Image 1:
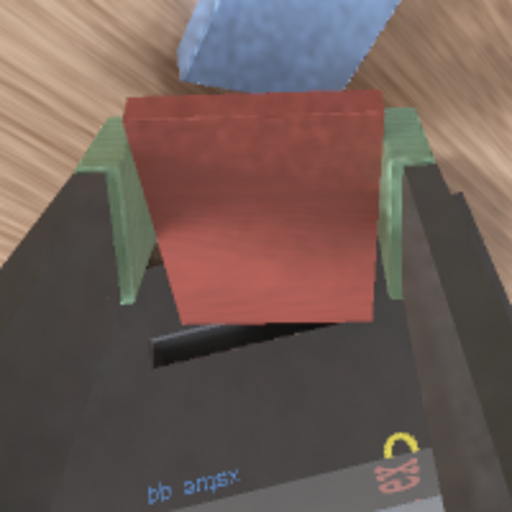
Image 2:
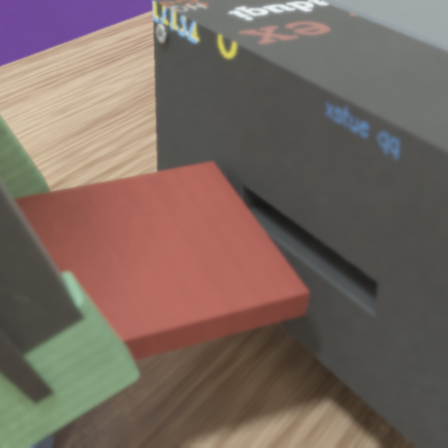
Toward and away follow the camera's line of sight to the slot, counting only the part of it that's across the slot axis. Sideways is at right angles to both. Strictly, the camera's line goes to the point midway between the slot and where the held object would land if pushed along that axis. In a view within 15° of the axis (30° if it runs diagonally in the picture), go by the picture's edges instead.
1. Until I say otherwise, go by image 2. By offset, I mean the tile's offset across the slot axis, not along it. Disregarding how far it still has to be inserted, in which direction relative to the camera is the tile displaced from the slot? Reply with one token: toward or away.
away
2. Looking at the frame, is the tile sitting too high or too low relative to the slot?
Too high
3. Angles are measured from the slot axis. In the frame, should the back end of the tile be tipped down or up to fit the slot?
down
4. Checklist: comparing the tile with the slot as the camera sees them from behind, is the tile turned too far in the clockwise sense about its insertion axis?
Yes
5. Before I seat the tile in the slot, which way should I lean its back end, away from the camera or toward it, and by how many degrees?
Toward the camera, by 5 degrees.
